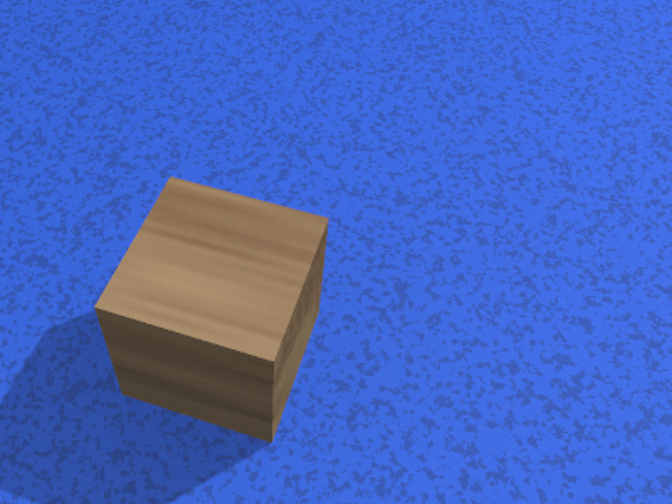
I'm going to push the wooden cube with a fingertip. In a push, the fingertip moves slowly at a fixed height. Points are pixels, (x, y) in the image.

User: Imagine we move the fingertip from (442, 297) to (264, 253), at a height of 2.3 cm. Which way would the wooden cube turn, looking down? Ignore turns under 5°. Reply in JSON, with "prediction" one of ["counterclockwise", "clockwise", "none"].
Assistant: {"prediction": "counterclockwise"}
